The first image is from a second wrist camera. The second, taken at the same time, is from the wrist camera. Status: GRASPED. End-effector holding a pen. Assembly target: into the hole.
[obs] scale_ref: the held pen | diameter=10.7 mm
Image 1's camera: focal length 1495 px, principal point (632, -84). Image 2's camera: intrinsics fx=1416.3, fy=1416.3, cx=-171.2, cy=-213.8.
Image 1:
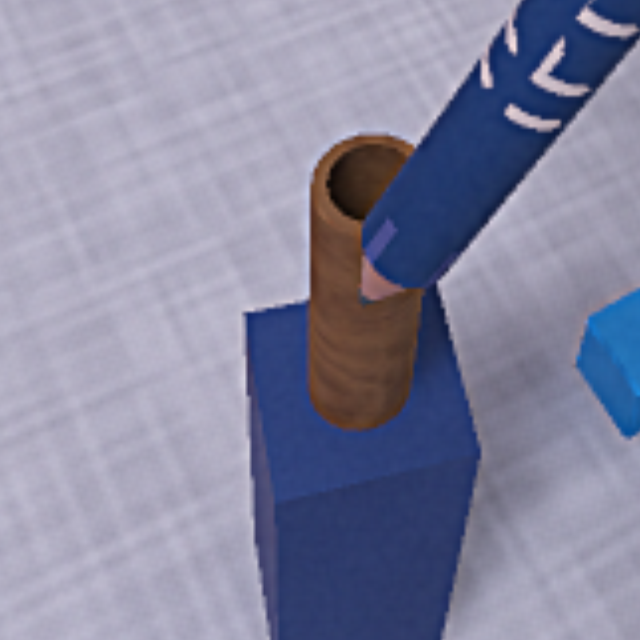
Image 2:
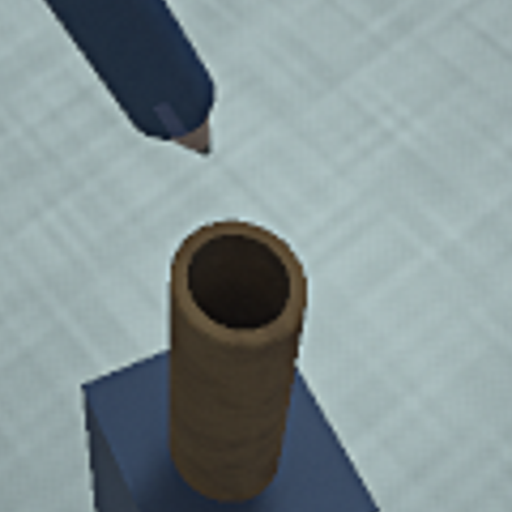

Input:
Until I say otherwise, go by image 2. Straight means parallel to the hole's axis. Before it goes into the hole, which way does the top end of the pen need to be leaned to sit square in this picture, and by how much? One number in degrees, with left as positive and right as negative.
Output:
-18°
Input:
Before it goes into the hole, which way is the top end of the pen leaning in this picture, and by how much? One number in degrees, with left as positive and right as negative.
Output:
18°
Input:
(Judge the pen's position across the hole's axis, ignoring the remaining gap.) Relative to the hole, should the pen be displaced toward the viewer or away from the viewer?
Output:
Toward the viewer
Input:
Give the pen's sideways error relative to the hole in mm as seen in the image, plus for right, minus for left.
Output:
-4.6 mm
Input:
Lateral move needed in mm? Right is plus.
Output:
4.6 mm
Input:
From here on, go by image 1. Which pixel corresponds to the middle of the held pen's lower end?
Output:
(363, 301)
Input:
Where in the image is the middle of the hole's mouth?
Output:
(373, 182)
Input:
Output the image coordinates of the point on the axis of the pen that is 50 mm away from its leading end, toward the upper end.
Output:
(546, 62)
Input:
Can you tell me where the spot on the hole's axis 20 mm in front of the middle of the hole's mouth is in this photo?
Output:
(380, 84)
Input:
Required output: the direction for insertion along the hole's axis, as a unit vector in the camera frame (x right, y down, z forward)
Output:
[-0.16, 0.68, 0.72]
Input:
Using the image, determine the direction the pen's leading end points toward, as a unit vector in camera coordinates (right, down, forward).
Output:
[-0.46, 0.61, 0.64]
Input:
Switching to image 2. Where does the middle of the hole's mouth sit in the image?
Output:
(238, 281)
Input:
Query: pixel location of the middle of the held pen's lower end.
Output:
(205, 152)
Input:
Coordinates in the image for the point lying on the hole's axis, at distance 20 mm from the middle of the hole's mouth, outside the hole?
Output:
(245, 197)
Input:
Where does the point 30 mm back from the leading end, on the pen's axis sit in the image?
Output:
(123, 27)
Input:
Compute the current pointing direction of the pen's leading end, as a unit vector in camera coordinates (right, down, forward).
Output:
[0.47, 0.61, 0.64]
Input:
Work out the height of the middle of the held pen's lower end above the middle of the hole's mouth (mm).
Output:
0.3 mm
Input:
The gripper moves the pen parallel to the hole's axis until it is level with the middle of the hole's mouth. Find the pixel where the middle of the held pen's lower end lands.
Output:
(205, 153)
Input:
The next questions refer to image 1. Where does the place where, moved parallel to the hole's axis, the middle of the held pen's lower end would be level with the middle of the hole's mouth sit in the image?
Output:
(363, 302)
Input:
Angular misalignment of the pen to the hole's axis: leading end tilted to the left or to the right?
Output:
Left
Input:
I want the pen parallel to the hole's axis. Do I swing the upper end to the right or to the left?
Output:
Left
